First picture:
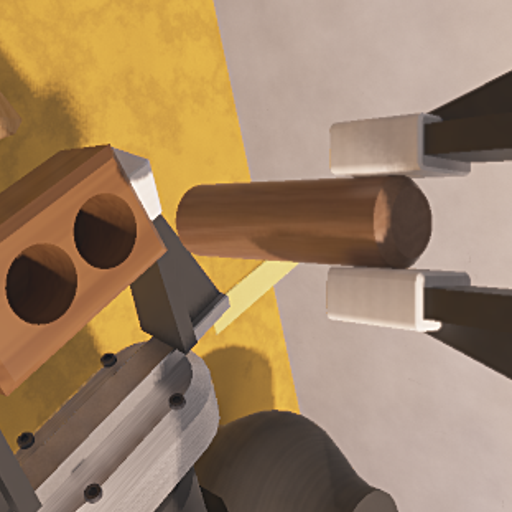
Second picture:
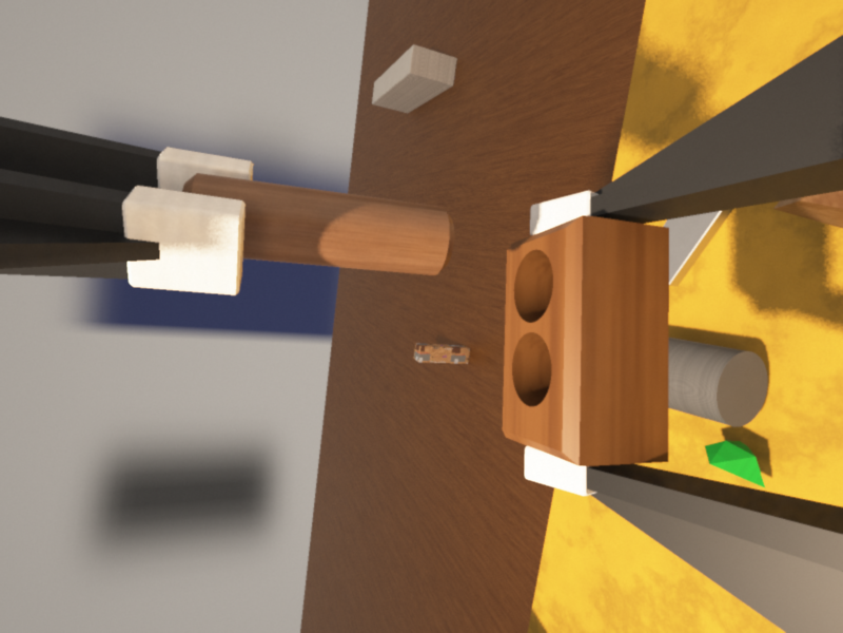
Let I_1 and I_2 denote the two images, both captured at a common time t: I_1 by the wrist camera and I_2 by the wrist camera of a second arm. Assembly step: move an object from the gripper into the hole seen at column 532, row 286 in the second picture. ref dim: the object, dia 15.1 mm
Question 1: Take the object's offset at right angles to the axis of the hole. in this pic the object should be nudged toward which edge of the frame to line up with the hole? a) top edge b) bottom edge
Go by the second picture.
b
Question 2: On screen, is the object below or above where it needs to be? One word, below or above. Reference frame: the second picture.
above
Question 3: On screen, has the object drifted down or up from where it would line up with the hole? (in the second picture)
Up
